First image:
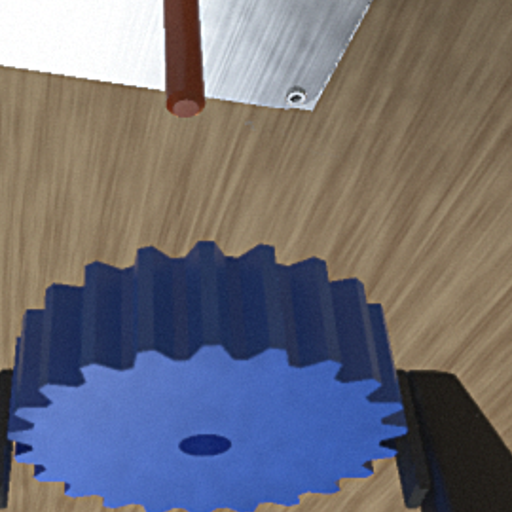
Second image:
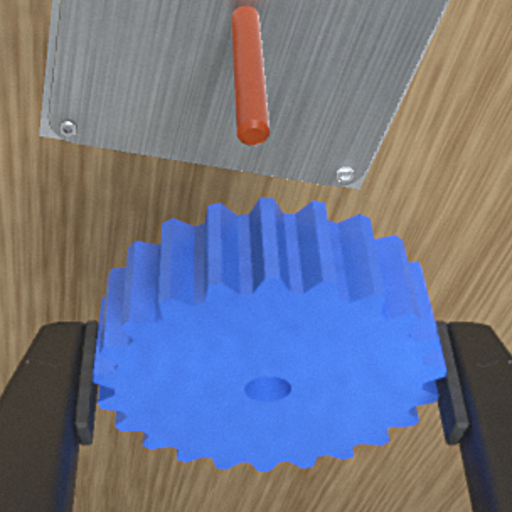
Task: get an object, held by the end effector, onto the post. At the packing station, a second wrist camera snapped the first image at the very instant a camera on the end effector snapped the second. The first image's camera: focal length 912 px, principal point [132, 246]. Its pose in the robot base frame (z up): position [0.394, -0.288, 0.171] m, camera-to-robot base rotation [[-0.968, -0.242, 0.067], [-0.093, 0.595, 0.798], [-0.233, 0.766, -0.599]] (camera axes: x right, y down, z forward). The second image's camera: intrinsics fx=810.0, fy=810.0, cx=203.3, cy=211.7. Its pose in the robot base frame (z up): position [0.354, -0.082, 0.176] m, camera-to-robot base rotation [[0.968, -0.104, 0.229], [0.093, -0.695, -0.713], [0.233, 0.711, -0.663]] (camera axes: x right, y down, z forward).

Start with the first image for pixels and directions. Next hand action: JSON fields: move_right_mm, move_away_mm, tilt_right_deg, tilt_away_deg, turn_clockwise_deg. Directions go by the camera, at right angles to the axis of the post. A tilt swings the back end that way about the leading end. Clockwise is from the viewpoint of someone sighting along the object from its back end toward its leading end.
{"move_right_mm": -0.5, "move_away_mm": -0.7, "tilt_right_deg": 0, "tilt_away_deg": 2, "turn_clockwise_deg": 0}
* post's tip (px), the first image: [185, 109]
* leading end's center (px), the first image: [200, 350]
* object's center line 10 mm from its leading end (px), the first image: [203, 418]
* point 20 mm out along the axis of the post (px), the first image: [190, 206]
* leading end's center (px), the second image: [262, 311]
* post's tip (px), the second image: [253, 136]
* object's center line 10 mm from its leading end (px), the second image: [266, 366]
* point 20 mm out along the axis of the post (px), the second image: [258, 207]
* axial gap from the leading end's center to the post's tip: 44.1 mm
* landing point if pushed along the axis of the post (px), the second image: [251, 133]
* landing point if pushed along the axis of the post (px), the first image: [188, 112]
